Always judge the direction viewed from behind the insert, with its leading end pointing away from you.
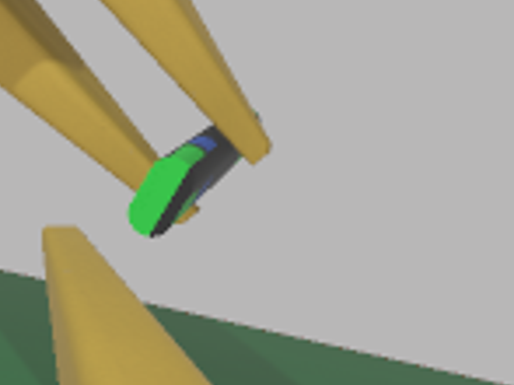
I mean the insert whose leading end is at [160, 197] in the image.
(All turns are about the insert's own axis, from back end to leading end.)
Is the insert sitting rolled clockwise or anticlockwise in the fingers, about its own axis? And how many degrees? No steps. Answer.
17.9 deg clockwise
